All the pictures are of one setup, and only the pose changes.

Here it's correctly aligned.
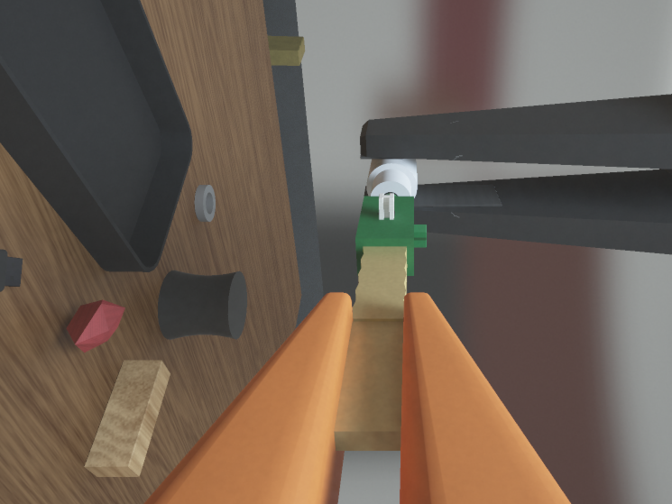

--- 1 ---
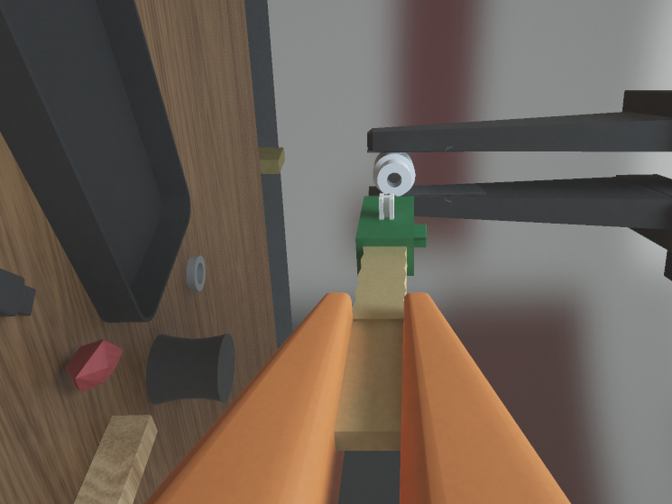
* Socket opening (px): (394, 180)
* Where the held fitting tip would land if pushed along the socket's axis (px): (389, 180)

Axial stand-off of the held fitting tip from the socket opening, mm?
Can't tell exactly from nearly end-on: about 17 to 33 mm. A side view would settle it.

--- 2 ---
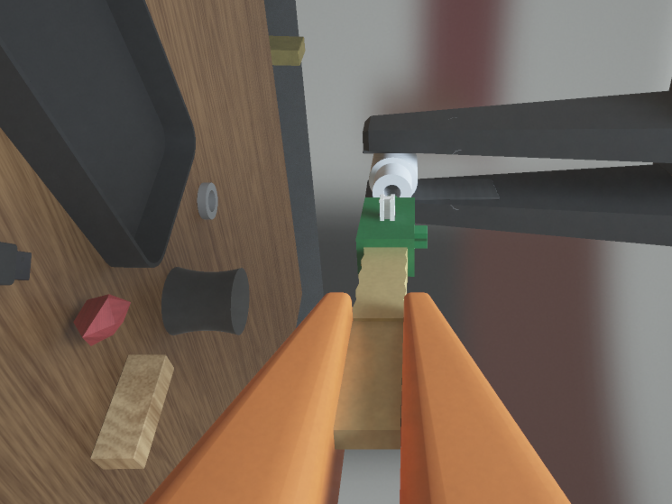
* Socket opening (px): (392, 192)
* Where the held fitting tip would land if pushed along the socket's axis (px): (392, 192)
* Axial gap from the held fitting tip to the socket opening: 5.7 mm

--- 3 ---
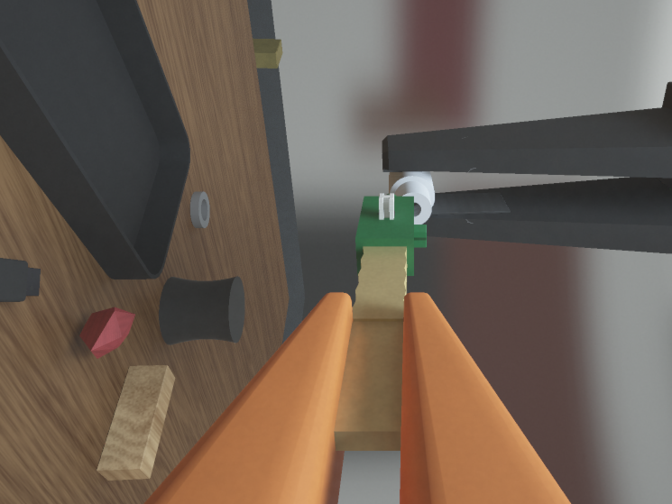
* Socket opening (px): (413, 209)
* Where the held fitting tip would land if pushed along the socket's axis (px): (390, 183)
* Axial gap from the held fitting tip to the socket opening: 11.3 mm

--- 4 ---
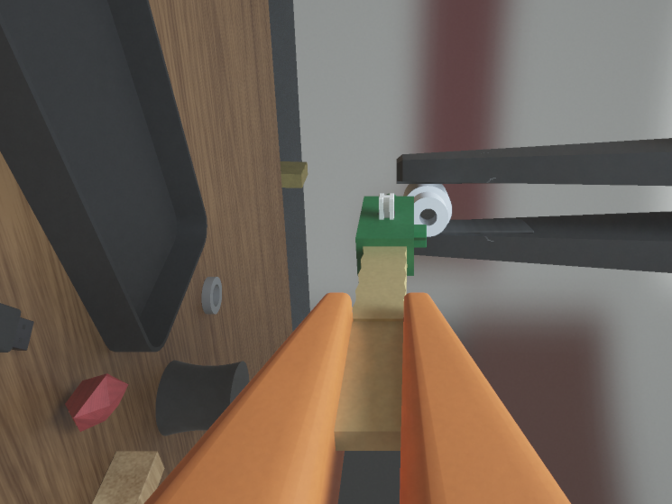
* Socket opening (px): (428, 217)
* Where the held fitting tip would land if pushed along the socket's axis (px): (390, 199)

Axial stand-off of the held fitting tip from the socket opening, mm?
Can't tell exactly from nearly end-on: about 0 to 7 mm. A side view would settle it.

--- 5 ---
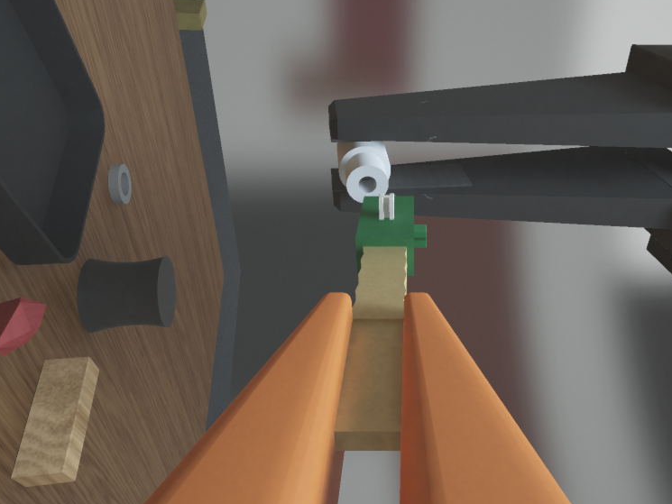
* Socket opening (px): (367, 184)
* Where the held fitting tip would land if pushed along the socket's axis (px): (390, 199)
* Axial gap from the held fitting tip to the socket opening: 0.4 mm

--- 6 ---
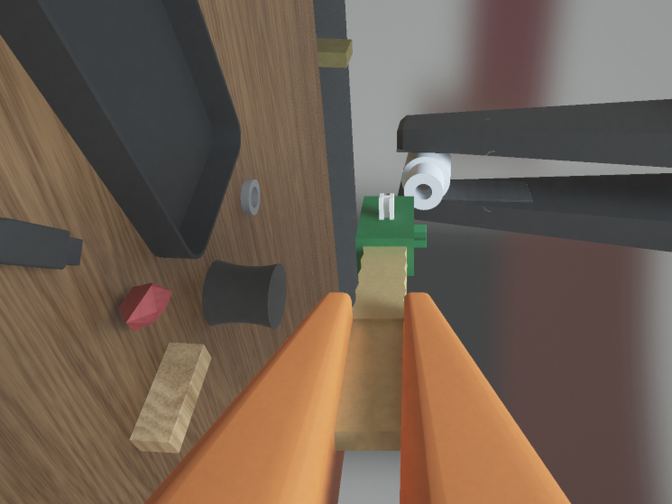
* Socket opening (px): (423, 191)
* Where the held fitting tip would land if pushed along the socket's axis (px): (393, 190)
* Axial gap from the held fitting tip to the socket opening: 6.7 mm

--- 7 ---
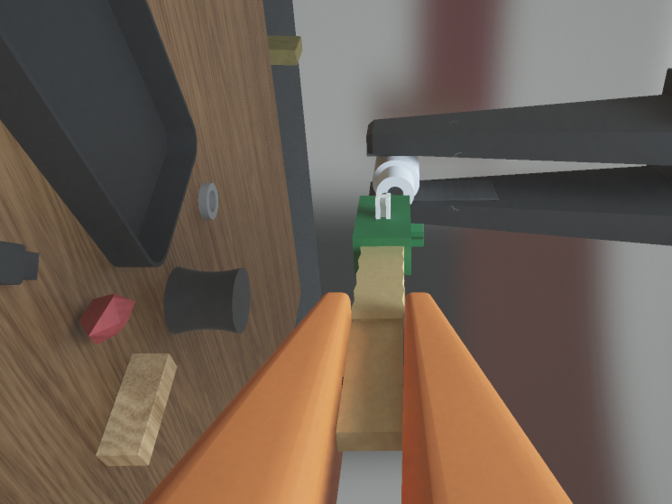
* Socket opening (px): (395, 194)
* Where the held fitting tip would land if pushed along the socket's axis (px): (387, 183)
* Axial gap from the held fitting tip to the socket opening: 10.2 mm
